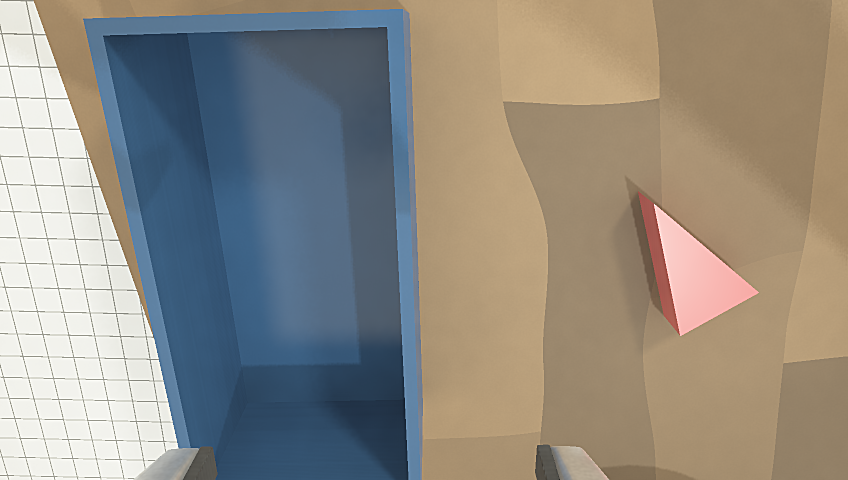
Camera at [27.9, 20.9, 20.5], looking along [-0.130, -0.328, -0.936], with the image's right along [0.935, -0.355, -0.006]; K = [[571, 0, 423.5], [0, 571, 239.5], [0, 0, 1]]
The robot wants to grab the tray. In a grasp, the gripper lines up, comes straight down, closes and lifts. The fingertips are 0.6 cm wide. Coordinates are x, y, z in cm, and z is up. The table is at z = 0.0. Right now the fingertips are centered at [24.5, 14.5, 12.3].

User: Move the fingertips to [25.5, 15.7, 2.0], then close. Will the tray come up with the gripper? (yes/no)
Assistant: yes

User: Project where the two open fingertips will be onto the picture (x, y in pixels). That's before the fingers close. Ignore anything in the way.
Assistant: [328, 206] and [497, 204]

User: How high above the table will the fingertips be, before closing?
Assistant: 2.0 cm
